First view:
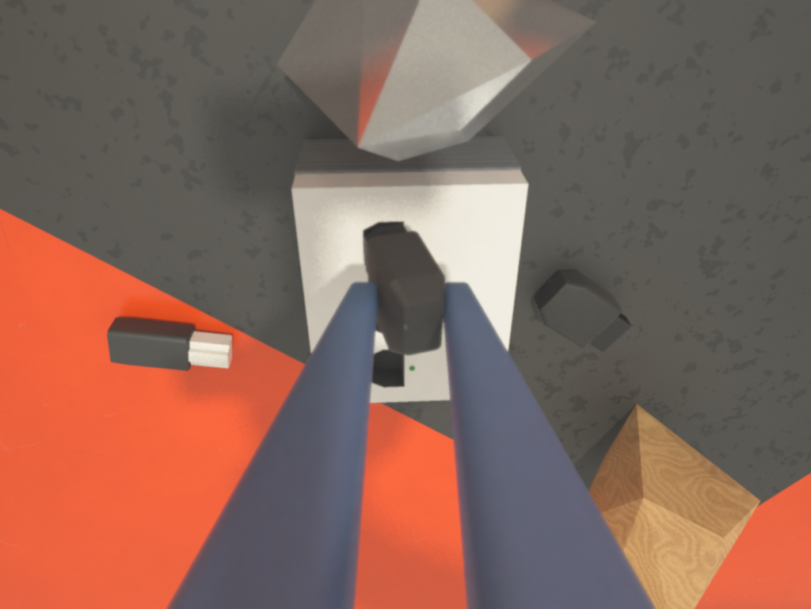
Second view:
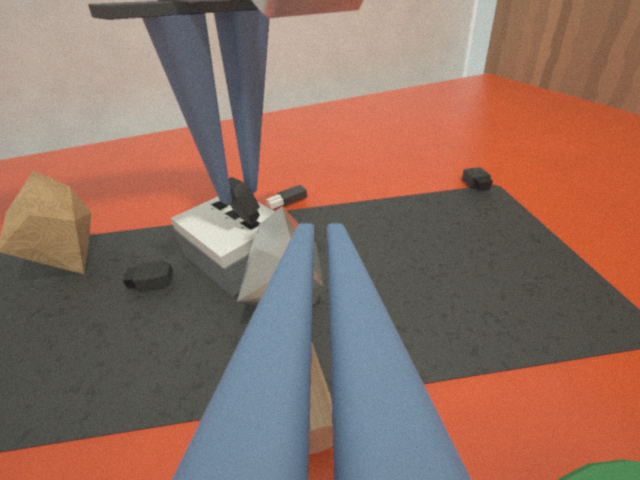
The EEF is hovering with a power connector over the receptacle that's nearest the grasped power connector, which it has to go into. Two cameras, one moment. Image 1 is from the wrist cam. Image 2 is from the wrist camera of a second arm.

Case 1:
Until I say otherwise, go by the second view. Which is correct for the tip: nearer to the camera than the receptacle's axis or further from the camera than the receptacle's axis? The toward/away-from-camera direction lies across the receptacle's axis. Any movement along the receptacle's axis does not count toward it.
nearer

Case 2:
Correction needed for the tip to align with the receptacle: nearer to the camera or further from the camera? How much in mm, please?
further, 2 mm

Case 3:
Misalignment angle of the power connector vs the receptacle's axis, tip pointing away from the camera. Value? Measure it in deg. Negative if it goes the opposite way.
3

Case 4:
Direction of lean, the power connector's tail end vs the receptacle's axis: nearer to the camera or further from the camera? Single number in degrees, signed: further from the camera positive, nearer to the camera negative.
-3

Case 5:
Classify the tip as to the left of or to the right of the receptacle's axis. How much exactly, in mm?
right, 2 mm

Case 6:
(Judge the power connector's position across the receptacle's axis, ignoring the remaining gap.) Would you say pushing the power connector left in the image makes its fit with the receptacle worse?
No

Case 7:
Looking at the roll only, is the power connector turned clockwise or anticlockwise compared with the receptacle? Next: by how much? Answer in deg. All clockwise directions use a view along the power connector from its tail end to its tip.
0°

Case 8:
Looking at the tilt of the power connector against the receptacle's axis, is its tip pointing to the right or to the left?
right
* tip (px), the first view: (383, 250)
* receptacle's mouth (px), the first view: (383, 247)
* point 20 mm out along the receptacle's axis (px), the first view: (385, 283)
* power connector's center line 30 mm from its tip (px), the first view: (416, 315)
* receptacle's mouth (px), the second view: (250, 223)
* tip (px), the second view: (251, 217)
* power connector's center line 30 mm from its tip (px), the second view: (234, 188)
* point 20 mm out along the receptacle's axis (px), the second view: (246, 202)
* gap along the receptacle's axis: 7 mm
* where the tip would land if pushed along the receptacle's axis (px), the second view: (253, 224)
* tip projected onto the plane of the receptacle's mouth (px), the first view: (383, 238)
